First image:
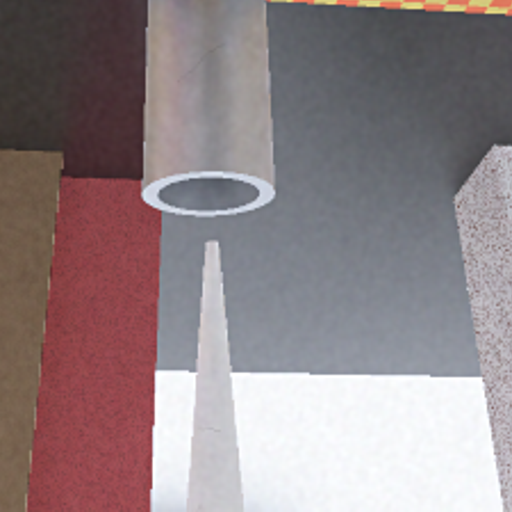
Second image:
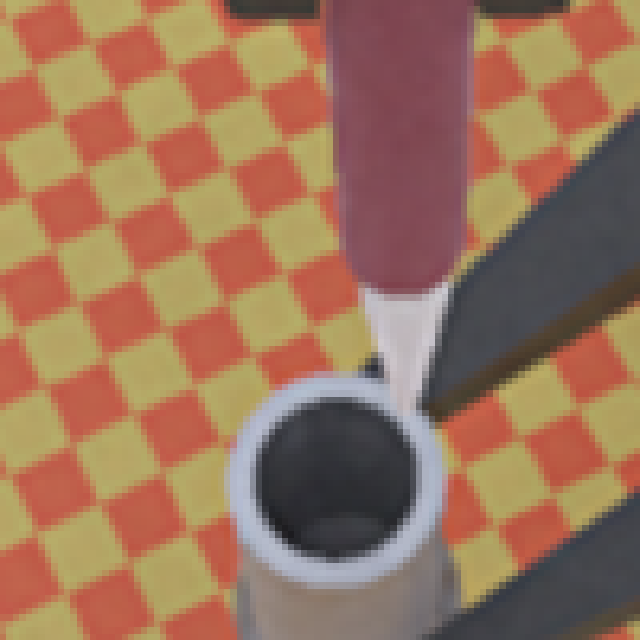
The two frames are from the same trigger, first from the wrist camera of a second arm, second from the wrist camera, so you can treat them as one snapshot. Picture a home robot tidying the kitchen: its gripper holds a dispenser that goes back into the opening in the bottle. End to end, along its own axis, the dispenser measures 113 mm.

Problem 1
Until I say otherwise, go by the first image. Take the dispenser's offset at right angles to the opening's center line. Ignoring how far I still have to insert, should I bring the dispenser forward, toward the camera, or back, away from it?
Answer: I should bring it back.
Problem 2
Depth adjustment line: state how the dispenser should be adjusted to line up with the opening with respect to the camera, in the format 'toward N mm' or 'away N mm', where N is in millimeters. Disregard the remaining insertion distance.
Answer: away 6.8 mm
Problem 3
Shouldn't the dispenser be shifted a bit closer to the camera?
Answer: No
